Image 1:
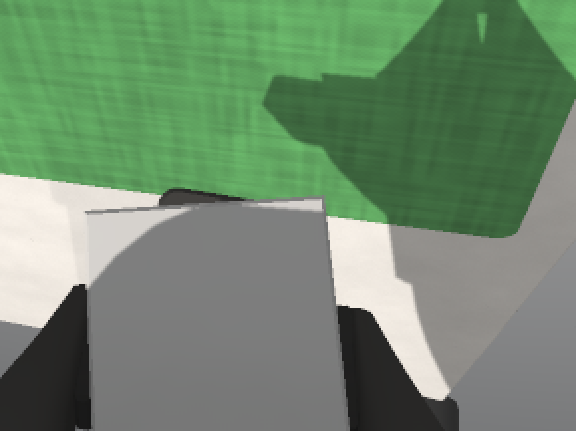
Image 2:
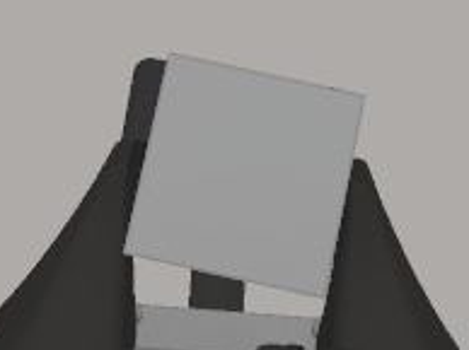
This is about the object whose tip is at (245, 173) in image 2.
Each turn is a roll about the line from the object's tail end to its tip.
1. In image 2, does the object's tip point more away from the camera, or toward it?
Toward
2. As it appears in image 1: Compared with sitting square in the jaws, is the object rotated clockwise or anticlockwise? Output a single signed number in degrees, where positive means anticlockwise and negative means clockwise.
8
